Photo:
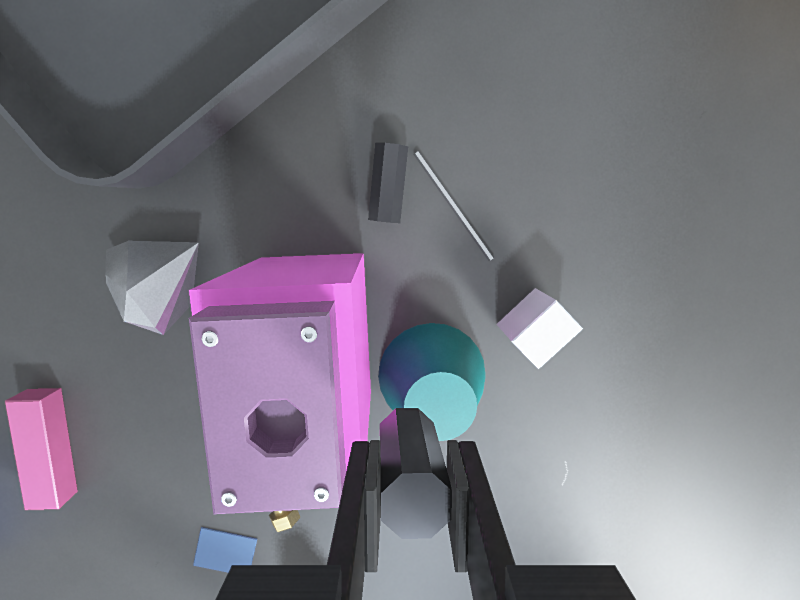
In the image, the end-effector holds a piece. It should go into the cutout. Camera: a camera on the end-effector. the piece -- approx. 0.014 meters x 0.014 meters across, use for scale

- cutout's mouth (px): (276, 428)
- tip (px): (406, 433)
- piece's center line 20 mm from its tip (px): (412, 473)
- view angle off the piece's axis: 25 degrees
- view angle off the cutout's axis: 28 degrees
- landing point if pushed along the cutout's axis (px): (405, 420)
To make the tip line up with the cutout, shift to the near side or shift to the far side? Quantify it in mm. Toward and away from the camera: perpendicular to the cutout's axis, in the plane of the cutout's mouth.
9 mm to the far side
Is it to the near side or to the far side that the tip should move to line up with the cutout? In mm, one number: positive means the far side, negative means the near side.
9
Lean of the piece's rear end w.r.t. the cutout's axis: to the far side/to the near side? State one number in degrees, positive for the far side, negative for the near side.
-1
